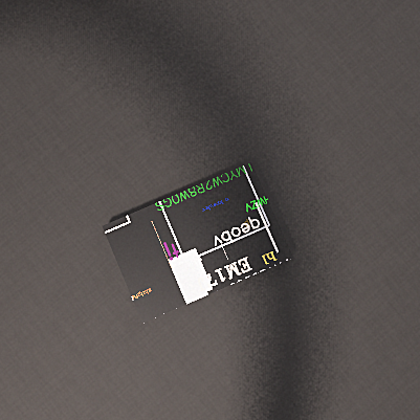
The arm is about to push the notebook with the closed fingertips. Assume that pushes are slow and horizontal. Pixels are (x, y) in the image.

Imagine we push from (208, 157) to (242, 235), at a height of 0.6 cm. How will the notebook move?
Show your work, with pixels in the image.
In the image, it goes mostly down.
The center of mass is at (197, 242).
The push's line passes right of the center of mass.
Pushing down, right of the center of mass, turns it clockwise.
Answer: It slides, and turns clockwise by about 30° (seen from above).
